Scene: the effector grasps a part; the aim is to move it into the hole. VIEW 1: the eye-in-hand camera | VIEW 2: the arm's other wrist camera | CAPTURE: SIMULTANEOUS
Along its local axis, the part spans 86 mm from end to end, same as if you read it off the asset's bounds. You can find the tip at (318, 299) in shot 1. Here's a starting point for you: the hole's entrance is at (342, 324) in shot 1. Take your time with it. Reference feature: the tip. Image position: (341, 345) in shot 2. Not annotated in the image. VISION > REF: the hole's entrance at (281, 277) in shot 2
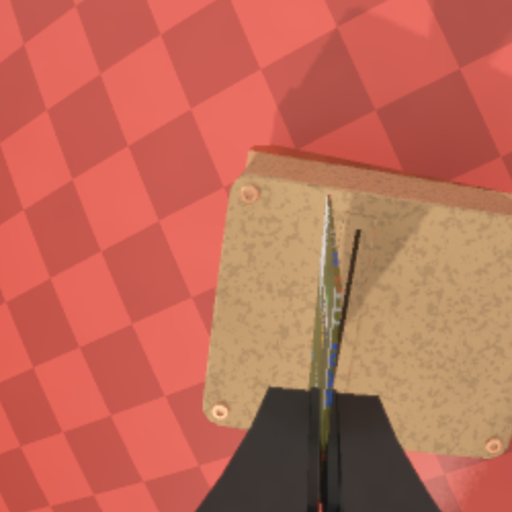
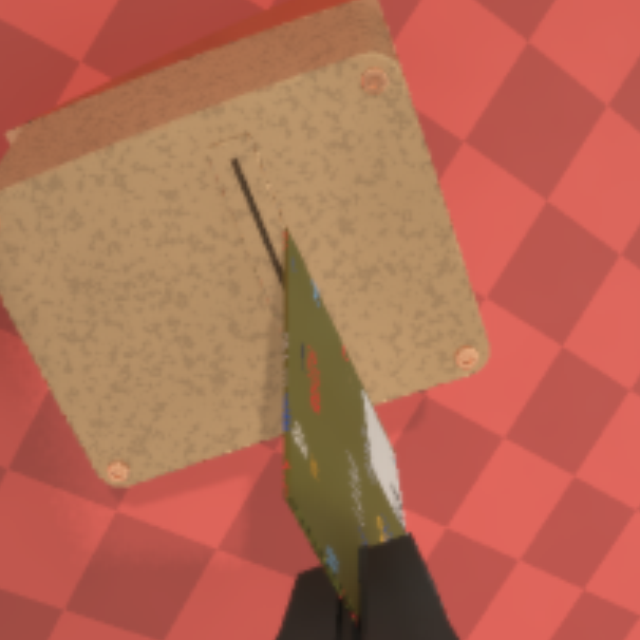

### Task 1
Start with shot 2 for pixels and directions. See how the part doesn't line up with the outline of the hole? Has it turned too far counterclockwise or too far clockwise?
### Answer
counterclockwise
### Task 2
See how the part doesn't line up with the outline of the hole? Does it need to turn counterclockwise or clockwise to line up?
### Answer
clockwise
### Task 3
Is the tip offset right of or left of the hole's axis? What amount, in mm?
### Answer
11.3 mm right
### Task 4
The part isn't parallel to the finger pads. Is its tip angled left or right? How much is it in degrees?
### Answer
0°
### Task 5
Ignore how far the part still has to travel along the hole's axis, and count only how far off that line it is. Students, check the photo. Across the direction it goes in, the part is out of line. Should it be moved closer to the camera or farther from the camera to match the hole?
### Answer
Closer
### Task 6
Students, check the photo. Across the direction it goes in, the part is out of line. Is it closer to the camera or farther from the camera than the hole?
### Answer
Farther
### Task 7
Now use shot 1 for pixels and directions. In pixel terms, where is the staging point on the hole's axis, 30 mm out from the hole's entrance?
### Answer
(346, 364)
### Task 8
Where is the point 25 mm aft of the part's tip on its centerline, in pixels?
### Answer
(318, 332)
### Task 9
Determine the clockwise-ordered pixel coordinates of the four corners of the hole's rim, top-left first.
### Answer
(355, 232), (360, 232), (329, 409), (324, 408)
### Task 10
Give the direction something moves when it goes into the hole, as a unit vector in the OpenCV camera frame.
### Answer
[-0.07, -0.14, 0.99]
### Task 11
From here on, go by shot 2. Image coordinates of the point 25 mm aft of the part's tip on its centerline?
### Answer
(347, 410)
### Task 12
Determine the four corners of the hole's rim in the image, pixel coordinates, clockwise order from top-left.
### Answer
(231, 164), (238, 161), (327, 380), (321, 382)
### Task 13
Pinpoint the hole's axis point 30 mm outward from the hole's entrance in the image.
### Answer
(281, 345)
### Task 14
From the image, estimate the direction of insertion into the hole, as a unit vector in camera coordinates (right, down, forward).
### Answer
[-0.10, -0.62, 0.78]
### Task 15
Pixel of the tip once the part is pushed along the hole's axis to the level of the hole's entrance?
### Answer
(338, 309)
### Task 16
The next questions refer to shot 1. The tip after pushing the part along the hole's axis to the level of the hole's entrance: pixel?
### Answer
(318, 282)
